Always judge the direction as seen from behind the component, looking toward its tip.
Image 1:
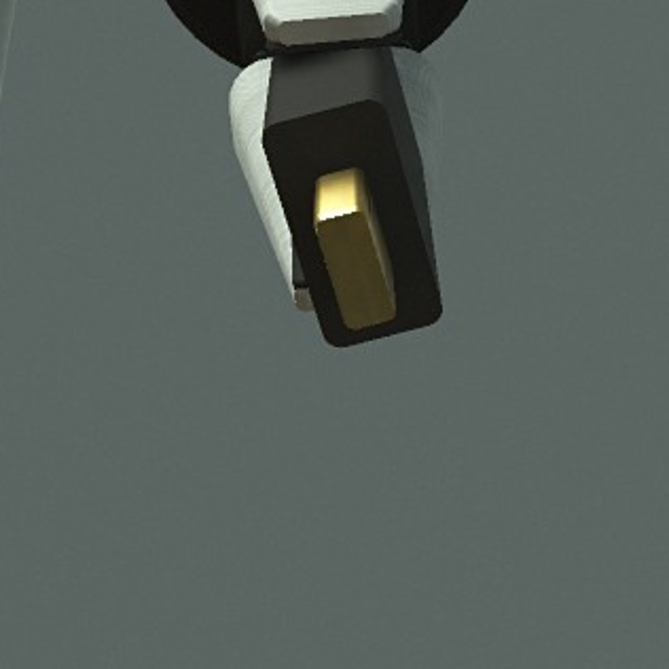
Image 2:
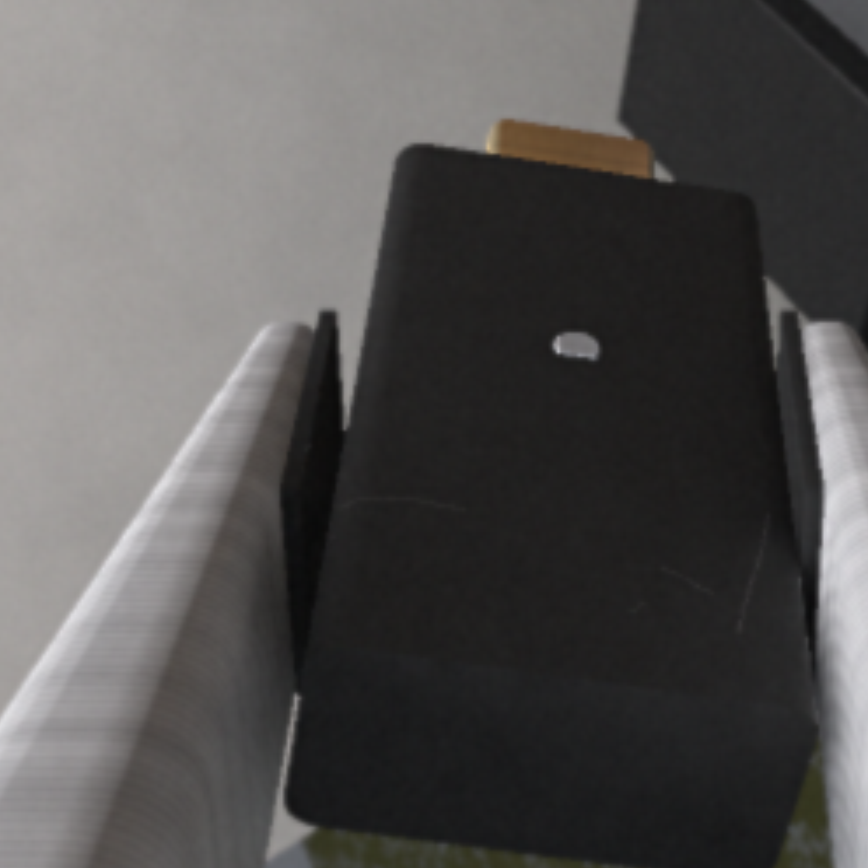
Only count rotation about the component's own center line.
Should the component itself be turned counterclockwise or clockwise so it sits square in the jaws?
Counterclockwise
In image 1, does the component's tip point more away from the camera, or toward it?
Toward
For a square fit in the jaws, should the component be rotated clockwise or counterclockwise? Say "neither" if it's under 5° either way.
Counterclockwise
